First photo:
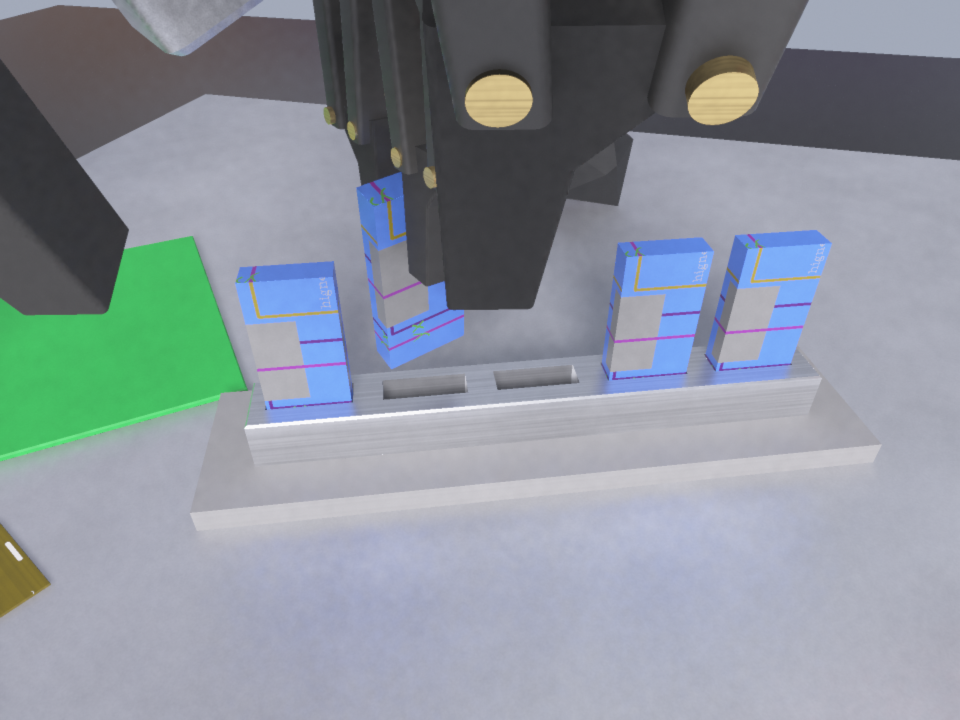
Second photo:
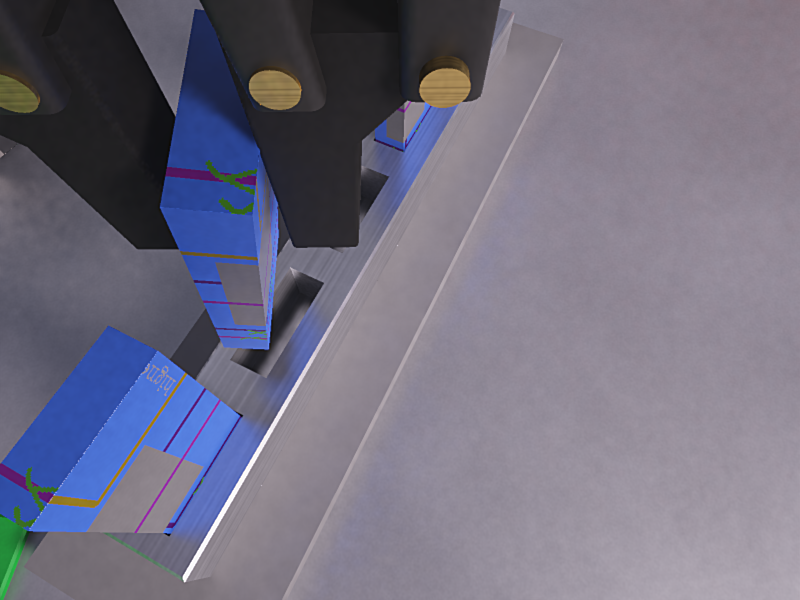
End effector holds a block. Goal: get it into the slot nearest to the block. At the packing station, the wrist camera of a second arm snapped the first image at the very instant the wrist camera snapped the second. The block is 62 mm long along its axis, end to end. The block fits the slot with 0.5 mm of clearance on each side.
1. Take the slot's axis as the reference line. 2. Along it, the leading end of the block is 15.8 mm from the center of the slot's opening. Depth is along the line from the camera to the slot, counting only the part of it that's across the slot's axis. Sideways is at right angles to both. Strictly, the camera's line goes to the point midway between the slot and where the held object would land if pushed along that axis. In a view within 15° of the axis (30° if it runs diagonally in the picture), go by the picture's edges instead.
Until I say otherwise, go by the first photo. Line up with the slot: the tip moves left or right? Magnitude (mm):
Right, 0.4 mm

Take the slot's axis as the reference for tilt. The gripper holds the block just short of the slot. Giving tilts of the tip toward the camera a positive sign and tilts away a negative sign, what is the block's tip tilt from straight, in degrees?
-12°

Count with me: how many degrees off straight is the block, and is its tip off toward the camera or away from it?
12 degrees, away from the camera.

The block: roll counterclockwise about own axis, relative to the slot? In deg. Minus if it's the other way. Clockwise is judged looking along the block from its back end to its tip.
27

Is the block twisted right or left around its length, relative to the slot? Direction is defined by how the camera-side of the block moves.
Right

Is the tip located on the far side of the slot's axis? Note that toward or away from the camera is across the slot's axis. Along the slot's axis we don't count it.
Yes

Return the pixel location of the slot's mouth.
(424, 386)

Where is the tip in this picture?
(420, 342)

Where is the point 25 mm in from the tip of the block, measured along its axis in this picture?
(417, 286)

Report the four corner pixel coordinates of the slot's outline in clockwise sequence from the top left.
(382, 380), (464, 373), (468, 392), (383, 399)

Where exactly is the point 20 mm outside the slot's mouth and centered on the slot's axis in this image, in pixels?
(421, 337)

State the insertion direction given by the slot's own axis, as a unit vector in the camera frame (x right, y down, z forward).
[0.00, 0.79, 0.61]

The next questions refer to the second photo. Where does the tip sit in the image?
(252, 289)

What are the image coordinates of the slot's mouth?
(278, 320)

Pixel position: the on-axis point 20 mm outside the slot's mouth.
(260, 285)

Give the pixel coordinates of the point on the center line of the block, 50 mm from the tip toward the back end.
(231, 163)

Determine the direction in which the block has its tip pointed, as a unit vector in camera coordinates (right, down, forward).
[-0.20, 0.34, 0.92]

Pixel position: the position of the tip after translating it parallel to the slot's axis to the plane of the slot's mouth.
(267, 316)

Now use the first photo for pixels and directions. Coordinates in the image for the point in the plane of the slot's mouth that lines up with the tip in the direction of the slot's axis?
(423, 380)

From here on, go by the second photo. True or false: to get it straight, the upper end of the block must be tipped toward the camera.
False

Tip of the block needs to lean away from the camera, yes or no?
No
